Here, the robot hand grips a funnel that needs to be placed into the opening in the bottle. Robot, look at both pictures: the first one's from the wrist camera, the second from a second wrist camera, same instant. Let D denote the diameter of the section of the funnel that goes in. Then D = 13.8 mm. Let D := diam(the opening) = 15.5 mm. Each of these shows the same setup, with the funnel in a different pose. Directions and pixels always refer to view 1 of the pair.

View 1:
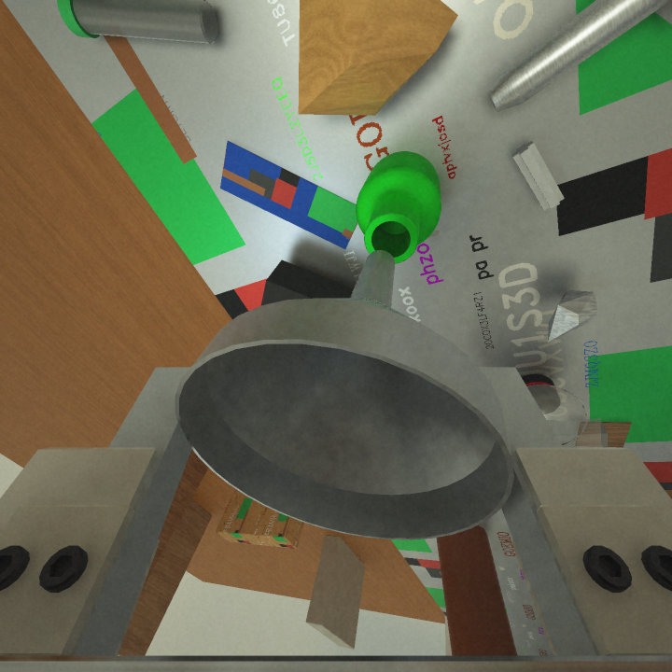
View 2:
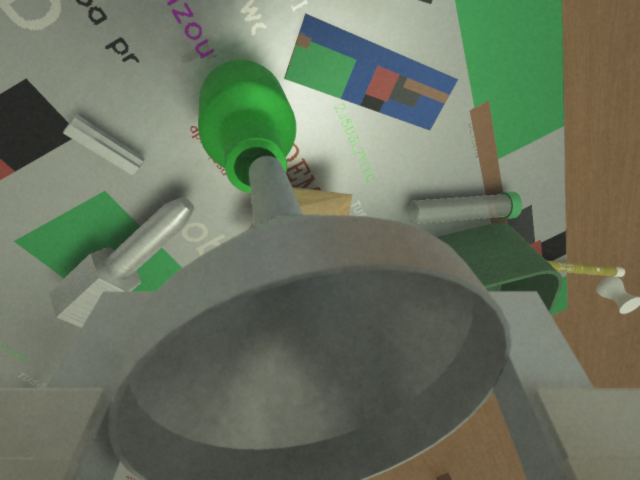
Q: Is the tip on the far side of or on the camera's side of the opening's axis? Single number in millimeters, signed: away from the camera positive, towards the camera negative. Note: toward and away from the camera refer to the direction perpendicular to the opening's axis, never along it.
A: 5

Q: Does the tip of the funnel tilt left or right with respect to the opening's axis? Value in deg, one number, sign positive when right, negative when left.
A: 0

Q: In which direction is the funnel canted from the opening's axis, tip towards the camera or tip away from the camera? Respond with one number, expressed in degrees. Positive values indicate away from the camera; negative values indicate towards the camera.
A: 0

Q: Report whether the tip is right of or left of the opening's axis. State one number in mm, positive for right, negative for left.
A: -2

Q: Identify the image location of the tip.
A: [380, 263]

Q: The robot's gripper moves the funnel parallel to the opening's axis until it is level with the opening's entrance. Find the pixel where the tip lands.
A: [383, 249]

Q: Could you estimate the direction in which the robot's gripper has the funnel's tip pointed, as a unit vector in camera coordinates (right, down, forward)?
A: [0.22, -0.61, 0.76]

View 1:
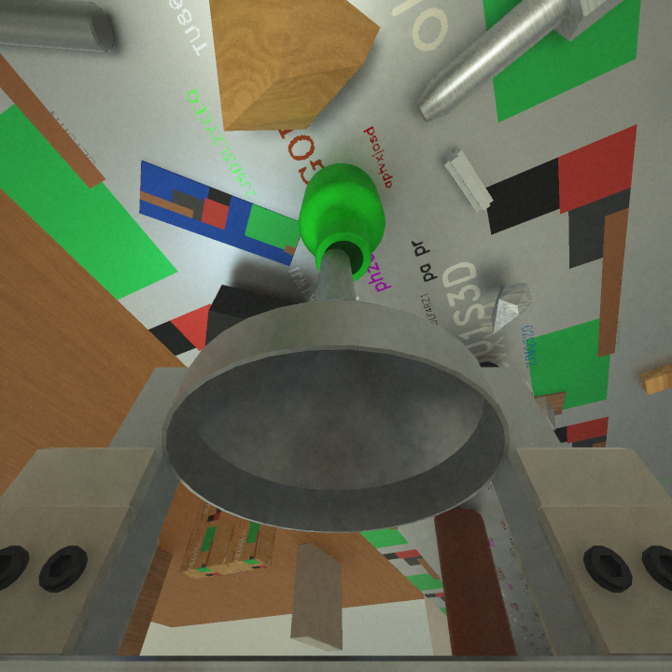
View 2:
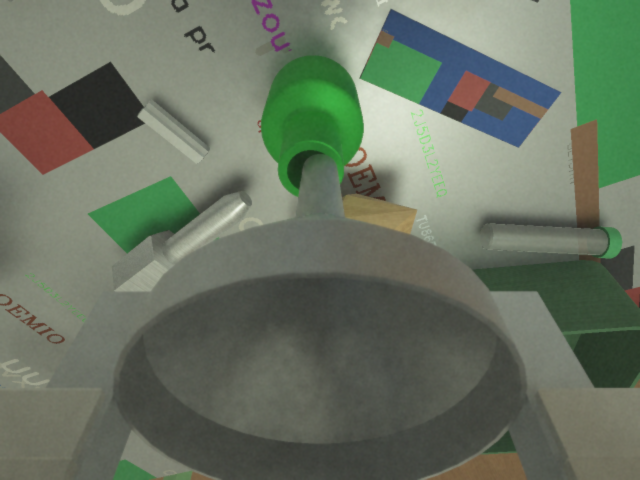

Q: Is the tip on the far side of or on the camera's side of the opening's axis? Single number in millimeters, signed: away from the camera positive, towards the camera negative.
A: 1

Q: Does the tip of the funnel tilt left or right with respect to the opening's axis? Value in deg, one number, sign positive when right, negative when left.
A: 0

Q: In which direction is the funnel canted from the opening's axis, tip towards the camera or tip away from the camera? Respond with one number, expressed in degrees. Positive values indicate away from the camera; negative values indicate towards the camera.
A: 0

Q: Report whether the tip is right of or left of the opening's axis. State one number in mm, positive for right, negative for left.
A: -3

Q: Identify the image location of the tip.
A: [335, 261]

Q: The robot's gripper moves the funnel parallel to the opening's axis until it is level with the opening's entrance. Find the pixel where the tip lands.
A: [335, 261]

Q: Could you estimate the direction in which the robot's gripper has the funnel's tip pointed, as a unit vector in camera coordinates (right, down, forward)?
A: [0.00, -0.62, 0.78]

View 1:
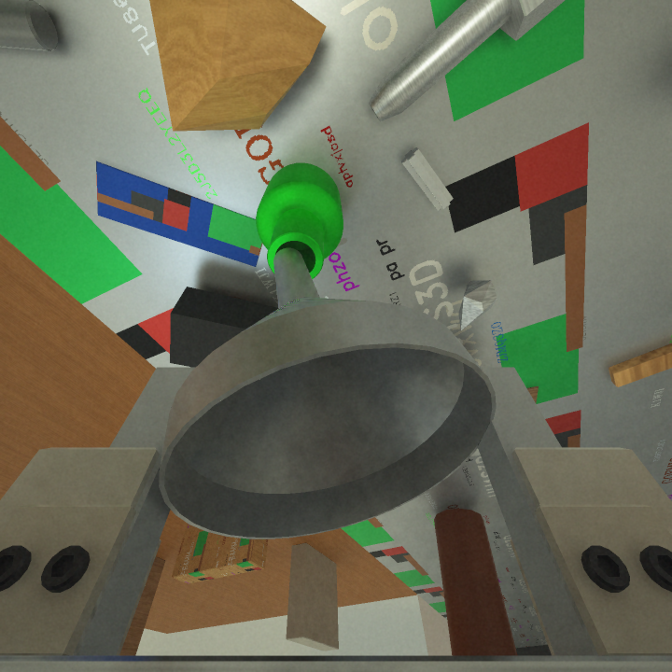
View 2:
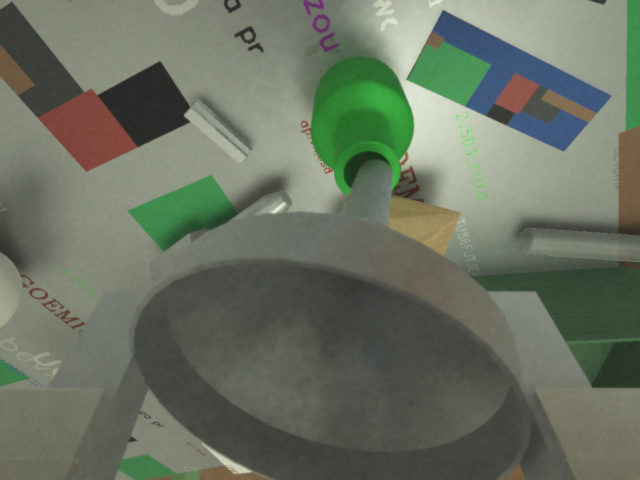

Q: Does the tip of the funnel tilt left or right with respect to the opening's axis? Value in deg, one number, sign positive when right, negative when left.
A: -12

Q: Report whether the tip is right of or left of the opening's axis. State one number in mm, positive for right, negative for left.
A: -3

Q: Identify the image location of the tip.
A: [288, 261]

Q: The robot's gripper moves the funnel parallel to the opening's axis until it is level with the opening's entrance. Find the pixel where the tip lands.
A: [288, 259]

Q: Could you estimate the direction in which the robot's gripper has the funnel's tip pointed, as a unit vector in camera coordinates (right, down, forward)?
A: [-0.23, -0.62, 0.75]

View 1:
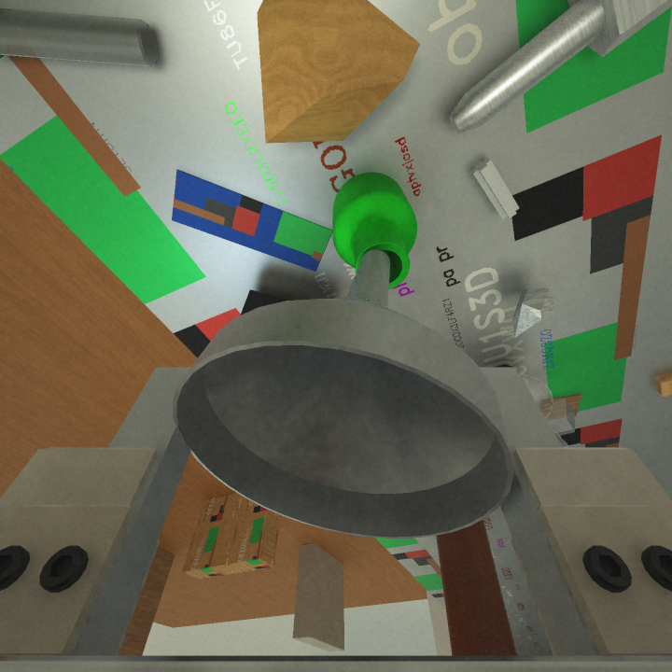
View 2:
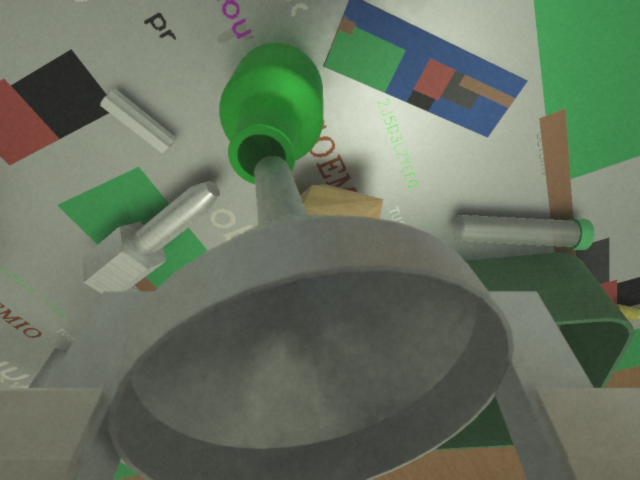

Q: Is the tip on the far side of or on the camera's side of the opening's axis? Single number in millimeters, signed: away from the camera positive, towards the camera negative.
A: -4

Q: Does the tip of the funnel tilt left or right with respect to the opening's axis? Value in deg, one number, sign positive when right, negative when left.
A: 11

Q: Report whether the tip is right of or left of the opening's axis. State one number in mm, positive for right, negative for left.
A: -2

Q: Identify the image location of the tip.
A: [375, 263]

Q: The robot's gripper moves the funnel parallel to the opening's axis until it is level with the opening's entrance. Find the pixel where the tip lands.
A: [374, 259]

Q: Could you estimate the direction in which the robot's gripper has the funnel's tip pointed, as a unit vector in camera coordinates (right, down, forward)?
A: [0.20, -0.61, 0.77]

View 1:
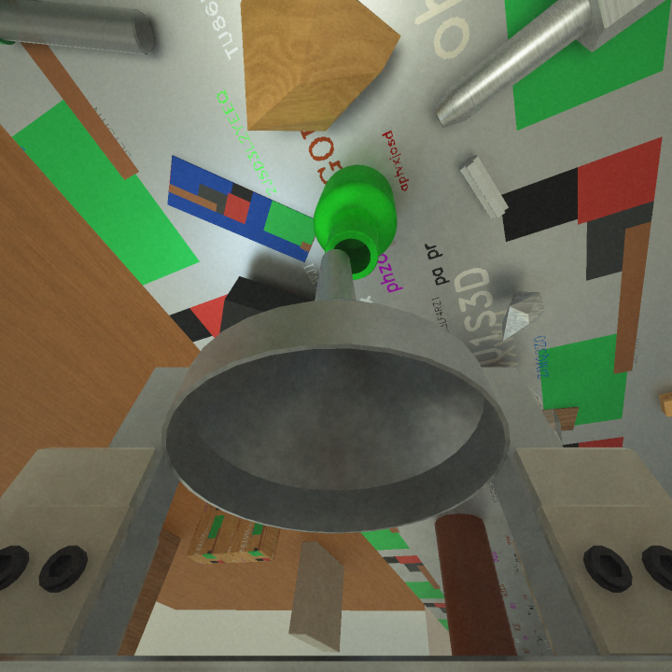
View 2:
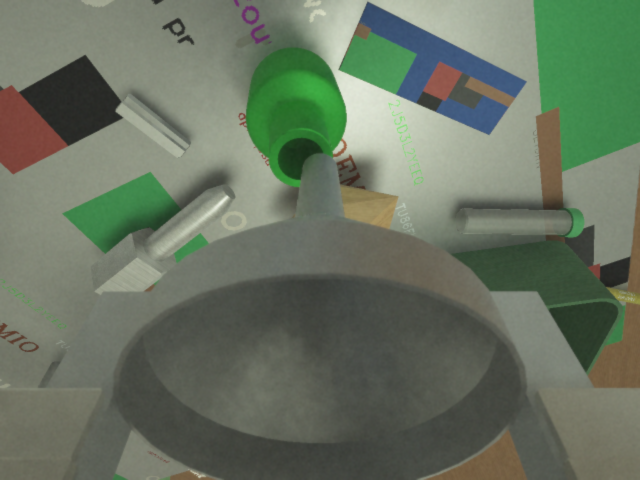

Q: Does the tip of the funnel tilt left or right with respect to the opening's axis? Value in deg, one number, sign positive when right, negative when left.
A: -5

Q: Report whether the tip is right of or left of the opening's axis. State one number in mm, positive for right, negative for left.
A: -6

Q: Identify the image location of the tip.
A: [335, 262]

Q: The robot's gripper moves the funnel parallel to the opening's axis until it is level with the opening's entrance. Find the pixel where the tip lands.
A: [336, 255]

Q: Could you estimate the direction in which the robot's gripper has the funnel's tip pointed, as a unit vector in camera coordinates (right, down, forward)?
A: [0.00, -0.62, 0.79]

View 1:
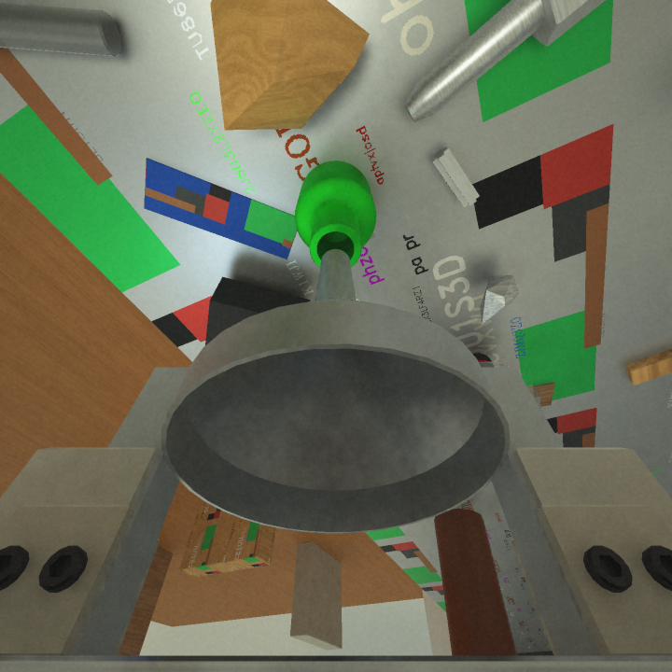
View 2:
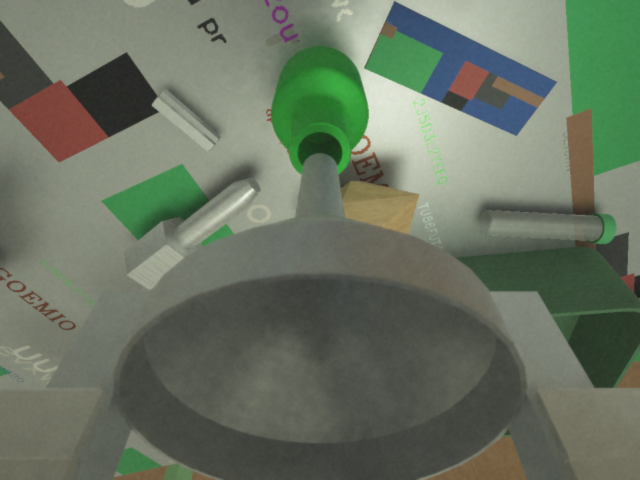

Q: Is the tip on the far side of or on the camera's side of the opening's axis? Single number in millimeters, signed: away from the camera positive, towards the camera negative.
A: 0

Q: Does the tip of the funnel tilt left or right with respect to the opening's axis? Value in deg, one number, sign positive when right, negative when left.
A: 0

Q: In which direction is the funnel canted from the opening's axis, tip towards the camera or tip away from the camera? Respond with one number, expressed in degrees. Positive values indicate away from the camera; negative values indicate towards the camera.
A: 0

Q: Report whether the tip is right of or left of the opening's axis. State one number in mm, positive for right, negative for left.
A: 0

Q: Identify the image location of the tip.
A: [335, 262]

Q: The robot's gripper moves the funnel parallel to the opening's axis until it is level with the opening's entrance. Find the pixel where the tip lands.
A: [335, 249]

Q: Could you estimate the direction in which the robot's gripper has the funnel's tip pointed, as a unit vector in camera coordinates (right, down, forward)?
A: [0.00, -0.62, 0.79]
